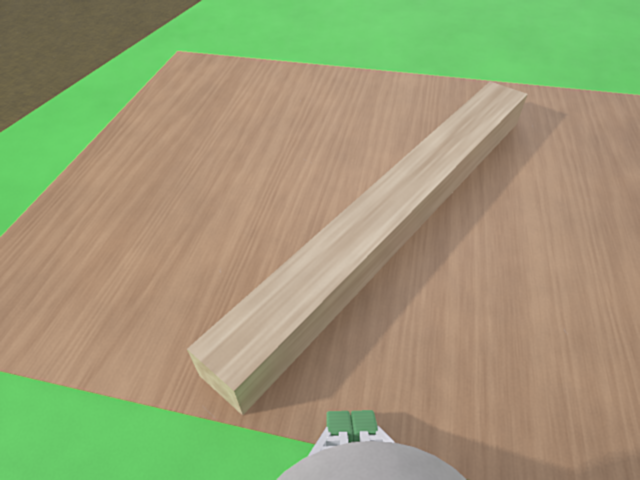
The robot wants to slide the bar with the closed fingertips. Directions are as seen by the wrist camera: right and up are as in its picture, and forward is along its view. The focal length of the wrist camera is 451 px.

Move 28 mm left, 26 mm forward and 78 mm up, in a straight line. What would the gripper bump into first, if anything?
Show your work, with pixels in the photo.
Path of the gripper's tip: (350, 419) to (278, 208)
Height above the table: 5 mm to 39 mm
After 33 mm, a finger hits the bar at (299, 326).
Answer: The bar
